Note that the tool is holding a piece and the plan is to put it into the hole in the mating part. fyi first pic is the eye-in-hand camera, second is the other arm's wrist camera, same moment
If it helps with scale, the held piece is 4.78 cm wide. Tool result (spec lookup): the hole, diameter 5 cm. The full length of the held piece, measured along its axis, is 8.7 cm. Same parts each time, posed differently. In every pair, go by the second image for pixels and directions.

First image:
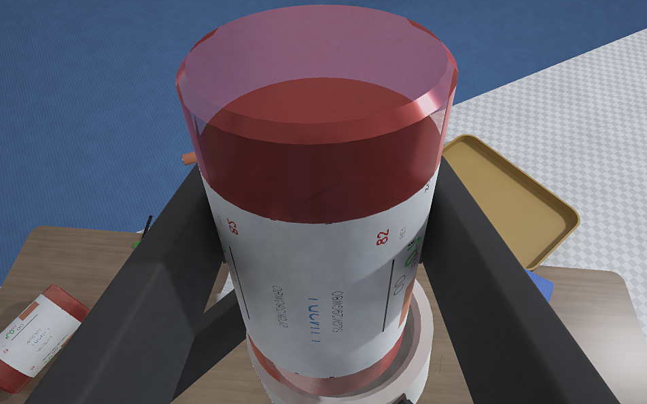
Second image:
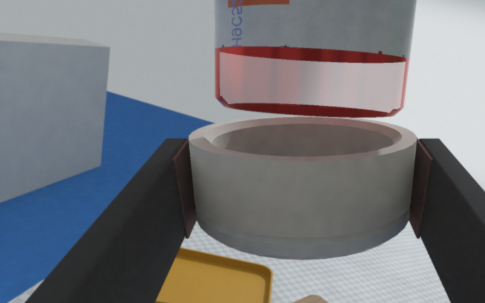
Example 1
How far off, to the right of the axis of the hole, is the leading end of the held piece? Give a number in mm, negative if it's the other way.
2

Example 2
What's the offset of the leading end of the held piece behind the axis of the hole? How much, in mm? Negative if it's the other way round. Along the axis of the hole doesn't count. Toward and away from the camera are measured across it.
-5

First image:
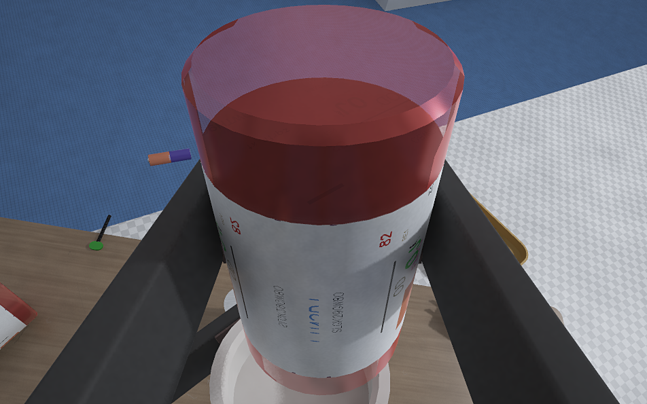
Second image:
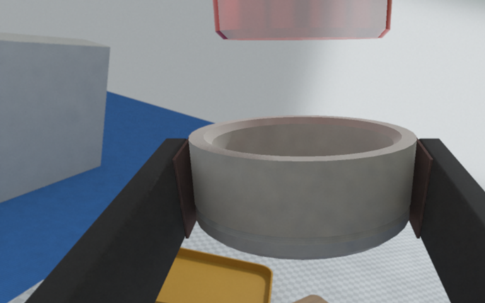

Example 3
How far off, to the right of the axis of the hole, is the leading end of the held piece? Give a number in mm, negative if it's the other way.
0

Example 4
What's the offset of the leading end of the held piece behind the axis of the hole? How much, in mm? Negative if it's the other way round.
9

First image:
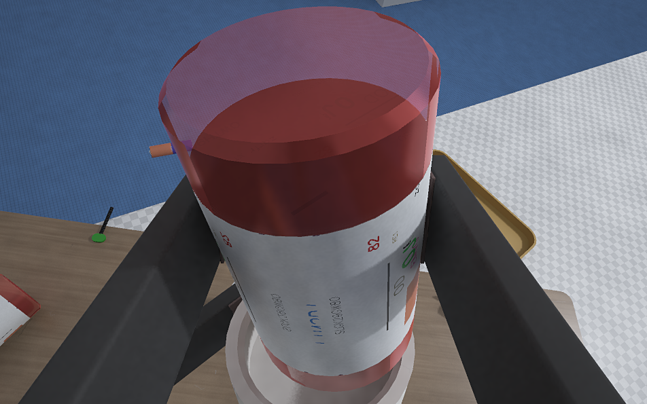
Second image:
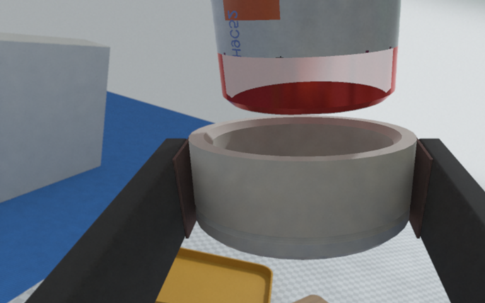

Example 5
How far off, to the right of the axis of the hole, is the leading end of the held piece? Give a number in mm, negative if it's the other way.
2

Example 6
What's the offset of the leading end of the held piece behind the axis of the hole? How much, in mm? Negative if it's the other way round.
5
